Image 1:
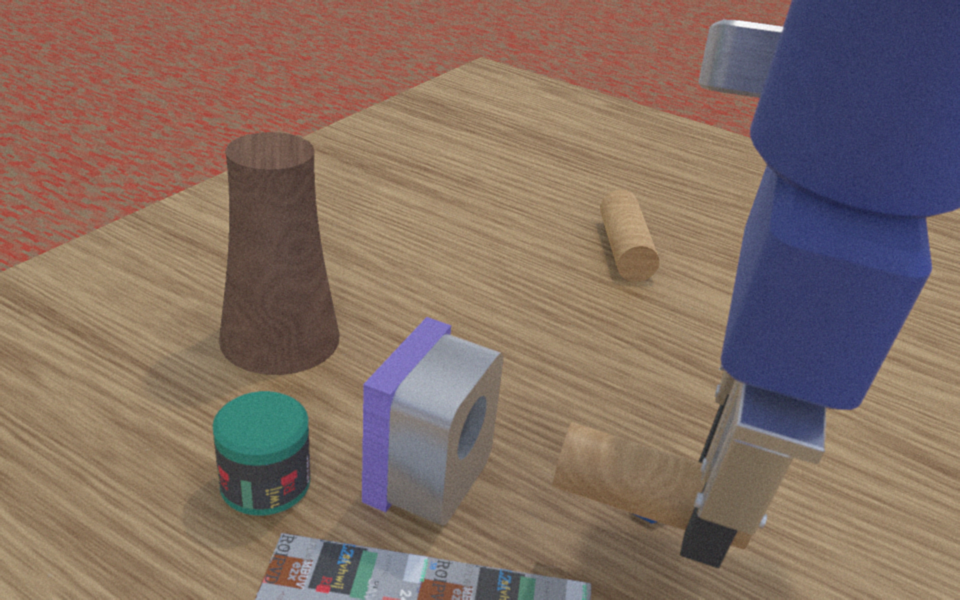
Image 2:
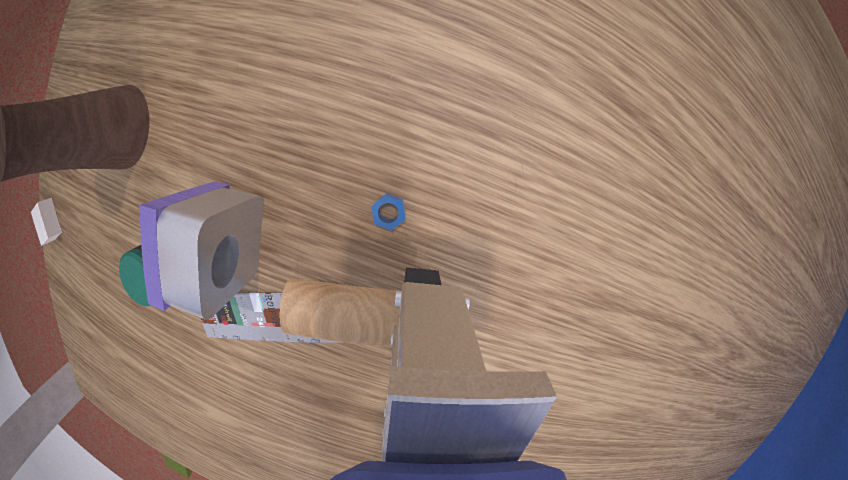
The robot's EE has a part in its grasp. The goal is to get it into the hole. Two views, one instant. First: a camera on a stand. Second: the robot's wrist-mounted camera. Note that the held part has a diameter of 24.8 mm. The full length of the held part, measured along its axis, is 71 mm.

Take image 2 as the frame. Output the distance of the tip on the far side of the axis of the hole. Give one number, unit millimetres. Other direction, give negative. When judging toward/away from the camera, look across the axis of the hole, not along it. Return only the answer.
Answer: -5.0
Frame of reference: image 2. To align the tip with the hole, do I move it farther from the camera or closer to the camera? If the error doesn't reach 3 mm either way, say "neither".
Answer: Farther
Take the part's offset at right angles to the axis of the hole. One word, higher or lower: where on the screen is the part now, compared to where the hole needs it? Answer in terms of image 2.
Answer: lower
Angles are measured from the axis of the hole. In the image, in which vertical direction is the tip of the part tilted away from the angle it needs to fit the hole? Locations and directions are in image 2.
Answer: Down
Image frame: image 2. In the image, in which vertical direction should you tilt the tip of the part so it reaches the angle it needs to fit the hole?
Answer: Up
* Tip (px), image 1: [562, 454]
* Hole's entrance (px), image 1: [472, 427]
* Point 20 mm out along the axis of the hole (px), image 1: [518, 445]
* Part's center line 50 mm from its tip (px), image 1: [694, 497]
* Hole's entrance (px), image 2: [225, 262]
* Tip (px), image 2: [289, 305]
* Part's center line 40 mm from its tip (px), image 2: [378, 317]
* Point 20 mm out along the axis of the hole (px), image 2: [260, 272]
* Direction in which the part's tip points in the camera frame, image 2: [-0.99, -0.11, -0.08]
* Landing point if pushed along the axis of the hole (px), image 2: [215, 282]
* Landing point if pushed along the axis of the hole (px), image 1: [467, 418]
